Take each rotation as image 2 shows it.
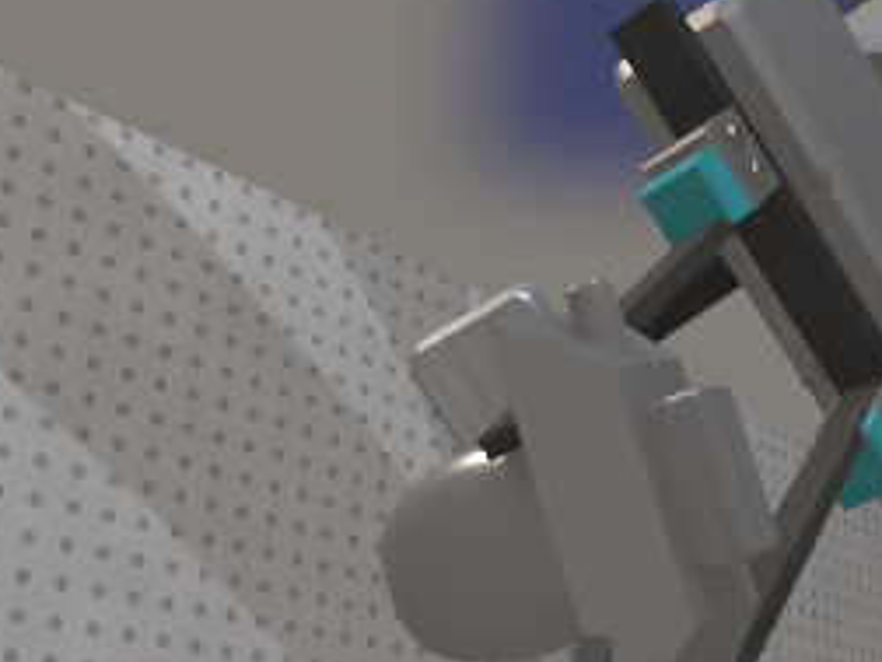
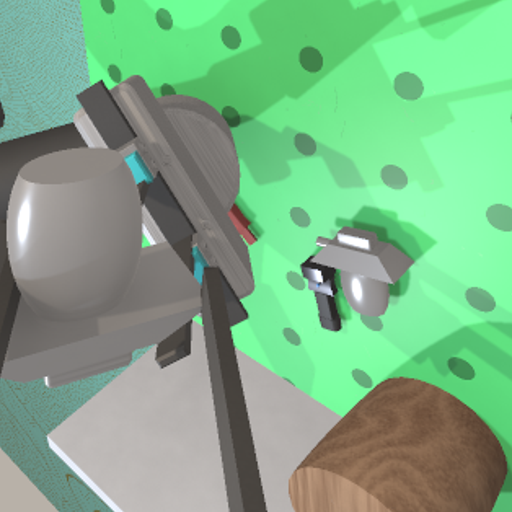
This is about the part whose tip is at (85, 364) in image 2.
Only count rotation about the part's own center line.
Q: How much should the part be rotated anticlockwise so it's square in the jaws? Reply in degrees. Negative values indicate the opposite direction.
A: -23
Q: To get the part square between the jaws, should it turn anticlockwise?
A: No
